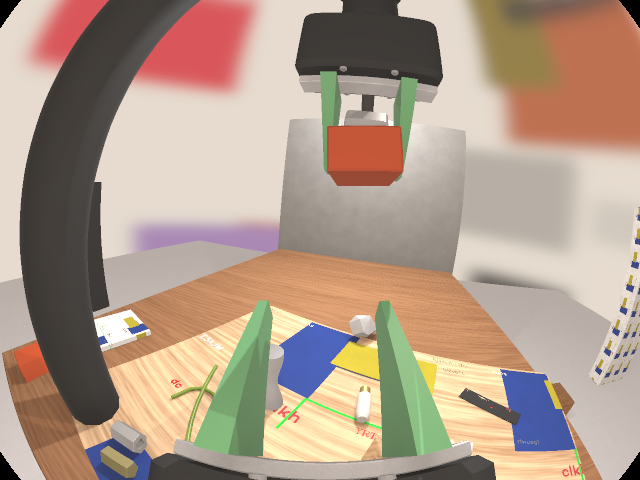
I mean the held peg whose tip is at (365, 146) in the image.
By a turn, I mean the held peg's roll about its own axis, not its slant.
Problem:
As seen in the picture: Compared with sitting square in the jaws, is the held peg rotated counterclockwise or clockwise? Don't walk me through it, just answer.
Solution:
counterclockwise
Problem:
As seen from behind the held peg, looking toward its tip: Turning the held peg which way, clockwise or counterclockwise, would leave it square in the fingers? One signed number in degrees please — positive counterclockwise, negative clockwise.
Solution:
6
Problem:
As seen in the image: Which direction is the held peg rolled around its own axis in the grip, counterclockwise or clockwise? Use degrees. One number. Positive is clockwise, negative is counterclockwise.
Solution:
-6
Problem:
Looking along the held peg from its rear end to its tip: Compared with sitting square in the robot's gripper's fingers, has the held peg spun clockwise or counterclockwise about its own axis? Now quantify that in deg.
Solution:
clockwise, 6 degrees
